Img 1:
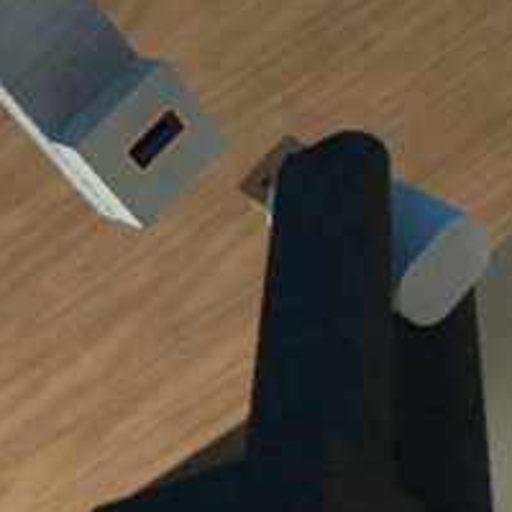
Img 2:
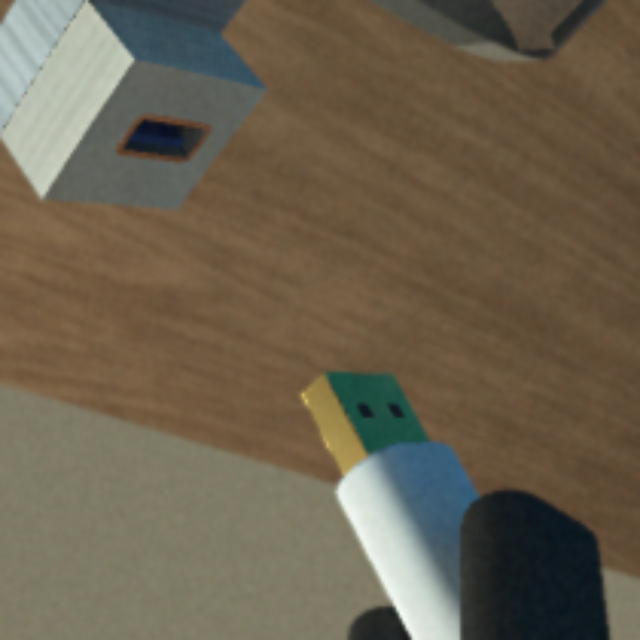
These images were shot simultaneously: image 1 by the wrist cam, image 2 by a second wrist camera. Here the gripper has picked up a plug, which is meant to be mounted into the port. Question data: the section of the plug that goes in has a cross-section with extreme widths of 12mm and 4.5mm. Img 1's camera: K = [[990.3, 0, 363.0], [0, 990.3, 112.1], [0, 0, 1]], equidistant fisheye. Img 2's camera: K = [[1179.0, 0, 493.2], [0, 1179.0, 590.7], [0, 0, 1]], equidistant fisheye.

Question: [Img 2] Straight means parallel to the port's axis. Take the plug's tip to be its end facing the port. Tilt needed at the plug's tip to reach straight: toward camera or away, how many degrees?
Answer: Toward, 5°

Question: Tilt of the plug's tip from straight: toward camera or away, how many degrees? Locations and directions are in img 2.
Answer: Away, 5°

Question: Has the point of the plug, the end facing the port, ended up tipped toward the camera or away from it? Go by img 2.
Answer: Away from it

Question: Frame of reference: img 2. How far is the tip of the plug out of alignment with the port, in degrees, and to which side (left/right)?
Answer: 8 degrees, right

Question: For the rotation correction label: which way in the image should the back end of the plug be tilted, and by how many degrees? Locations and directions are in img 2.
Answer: Right, 8°

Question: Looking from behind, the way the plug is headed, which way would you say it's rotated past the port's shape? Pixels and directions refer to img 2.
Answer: Counterclockwise.

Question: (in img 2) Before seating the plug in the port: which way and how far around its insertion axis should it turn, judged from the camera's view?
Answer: clockwise 4°

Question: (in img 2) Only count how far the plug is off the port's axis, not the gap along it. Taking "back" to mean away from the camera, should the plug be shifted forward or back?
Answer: back

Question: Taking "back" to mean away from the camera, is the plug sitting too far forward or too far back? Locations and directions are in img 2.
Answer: too far forward
